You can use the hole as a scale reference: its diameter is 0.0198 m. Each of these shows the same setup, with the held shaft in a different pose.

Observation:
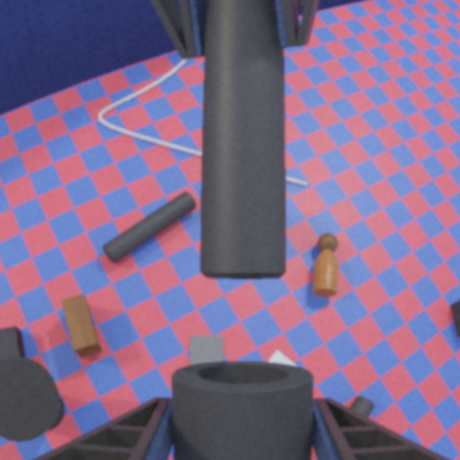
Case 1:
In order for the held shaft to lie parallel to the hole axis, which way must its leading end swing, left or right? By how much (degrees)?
0°
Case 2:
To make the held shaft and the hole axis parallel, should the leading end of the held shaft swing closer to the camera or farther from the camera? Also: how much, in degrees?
0°
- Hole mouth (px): x=242, y=373
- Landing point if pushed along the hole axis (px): x=242, y=373

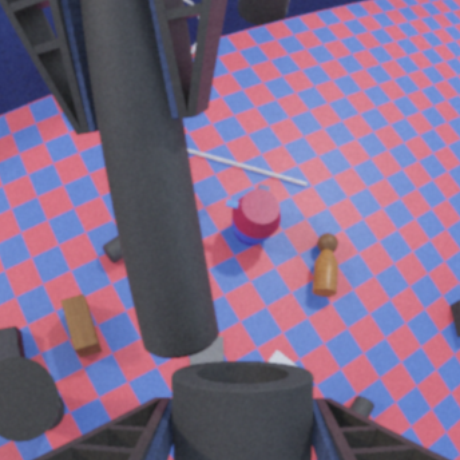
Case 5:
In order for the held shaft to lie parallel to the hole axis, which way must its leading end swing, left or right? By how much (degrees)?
Left, 10°
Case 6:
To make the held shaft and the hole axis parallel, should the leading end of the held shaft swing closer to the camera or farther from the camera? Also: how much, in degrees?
Closer, 18°
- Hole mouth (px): x=242, y=373
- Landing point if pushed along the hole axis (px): x=182, y=362

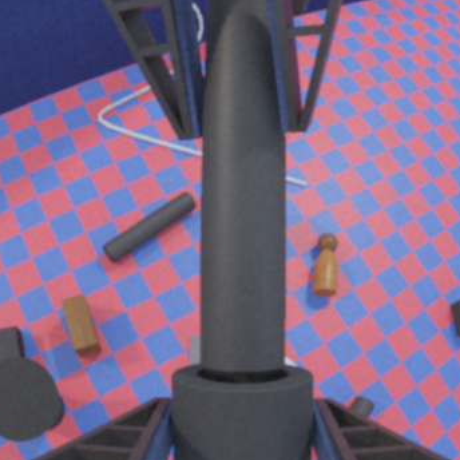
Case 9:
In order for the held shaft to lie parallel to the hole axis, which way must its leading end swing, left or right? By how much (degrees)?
0°
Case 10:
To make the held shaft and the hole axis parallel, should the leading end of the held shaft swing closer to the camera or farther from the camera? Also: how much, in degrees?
0°
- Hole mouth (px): x=242, y=373
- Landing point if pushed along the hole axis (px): x=242, y=373

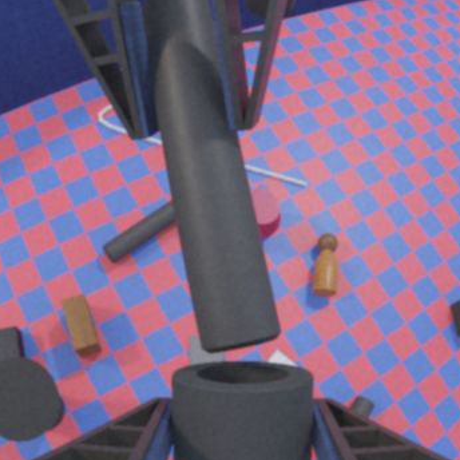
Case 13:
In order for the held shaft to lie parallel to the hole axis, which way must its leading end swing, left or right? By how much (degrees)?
Left, 12°
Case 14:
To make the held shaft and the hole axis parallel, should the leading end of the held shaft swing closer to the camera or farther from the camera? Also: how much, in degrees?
Farther, 5°
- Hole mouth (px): x=242, y=373
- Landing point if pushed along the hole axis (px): x=242, y=368

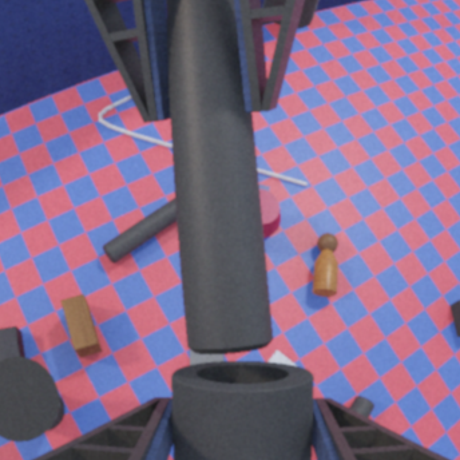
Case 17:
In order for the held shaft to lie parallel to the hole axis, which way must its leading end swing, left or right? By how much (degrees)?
Left, 5°
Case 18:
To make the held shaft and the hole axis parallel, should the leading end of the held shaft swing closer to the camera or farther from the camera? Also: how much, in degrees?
Farther, 2°
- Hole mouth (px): x=242, y=373
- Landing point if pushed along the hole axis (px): x=230, y=373
